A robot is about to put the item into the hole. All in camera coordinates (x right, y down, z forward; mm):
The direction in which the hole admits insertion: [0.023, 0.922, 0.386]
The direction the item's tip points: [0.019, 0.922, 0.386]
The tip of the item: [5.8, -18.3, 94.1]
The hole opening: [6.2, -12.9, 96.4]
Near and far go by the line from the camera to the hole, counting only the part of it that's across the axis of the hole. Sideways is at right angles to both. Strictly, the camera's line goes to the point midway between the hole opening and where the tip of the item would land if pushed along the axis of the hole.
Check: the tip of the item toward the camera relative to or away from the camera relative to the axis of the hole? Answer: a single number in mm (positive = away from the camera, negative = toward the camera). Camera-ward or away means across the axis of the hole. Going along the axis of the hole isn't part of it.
0.0
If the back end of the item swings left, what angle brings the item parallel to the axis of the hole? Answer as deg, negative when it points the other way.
0.2
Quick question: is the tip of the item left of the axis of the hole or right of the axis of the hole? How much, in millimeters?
left, 0.3 mm
